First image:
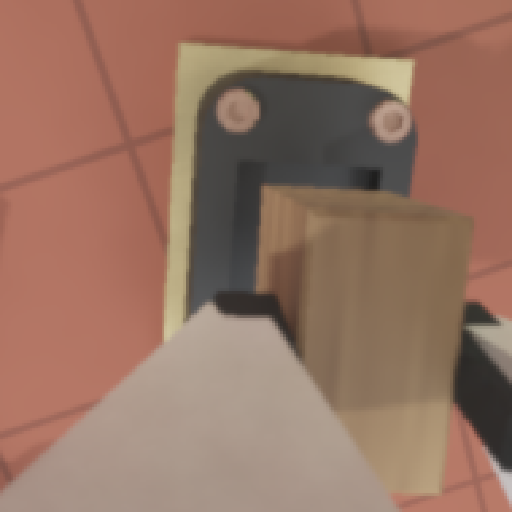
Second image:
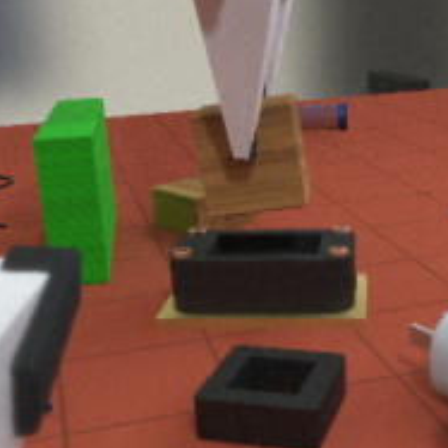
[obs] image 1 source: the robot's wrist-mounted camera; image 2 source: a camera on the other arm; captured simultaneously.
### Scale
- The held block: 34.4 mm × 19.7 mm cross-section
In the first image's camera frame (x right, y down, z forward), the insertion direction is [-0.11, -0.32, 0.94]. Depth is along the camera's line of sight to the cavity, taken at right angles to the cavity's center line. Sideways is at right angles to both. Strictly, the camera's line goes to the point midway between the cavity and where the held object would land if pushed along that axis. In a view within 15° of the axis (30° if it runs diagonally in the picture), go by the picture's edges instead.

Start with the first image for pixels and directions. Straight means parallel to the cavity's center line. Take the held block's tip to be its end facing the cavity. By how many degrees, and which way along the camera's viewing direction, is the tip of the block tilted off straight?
5° away from the camera
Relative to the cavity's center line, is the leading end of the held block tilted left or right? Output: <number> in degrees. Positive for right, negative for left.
-4
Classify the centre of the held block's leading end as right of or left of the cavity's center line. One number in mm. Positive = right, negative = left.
0.7
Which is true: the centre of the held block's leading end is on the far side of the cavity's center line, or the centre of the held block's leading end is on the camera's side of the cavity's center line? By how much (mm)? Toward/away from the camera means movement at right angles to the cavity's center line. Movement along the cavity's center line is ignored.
0.8 mm to the camera's side
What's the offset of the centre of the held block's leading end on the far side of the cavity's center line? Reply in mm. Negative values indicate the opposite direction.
-0.8
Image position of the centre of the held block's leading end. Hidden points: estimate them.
(316, 296)
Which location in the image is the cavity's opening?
(299, 275)
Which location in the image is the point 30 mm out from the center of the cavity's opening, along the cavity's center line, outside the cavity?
(335, 337)
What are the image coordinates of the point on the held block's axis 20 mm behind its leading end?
(346, 326)
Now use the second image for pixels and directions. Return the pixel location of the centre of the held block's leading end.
(261, 205)
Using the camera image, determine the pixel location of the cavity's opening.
(266, 243)
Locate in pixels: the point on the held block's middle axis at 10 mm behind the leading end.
(256, 178)
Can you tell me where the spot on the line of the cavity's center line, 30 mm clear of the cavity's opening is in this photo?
(261, 162)
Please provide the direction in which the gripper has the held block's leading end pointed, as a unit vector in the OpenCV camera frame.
[0.15, 0.94, 0.31]
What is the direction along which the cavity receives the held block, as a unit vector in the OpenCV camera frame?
[0.04, 0.95, 0.32]
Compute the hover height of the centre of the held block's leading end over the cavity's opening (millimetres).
14.4
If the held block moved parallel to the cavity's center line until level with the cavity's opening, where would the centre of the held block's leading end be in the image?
(263, 243)
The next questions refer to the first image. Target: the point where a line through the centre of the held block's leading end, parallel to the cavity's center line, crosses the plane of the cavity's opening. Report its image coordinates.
(300, 270)
